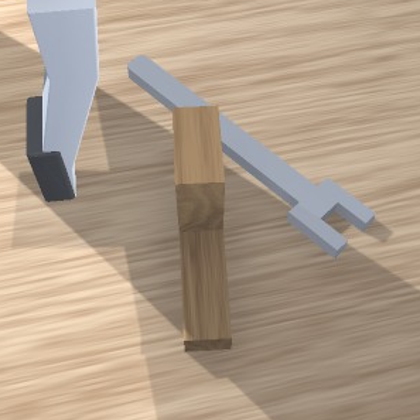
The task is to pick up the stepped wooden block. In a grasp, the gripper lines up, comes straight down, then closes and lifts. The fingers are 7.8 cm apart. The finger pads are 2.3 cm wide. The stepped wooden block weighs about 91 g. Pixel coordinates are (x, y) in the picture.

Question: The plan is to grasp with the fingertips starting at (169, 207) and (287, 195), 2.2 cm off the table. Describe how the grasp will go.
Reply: It's held firmly, and lifts cleanly.
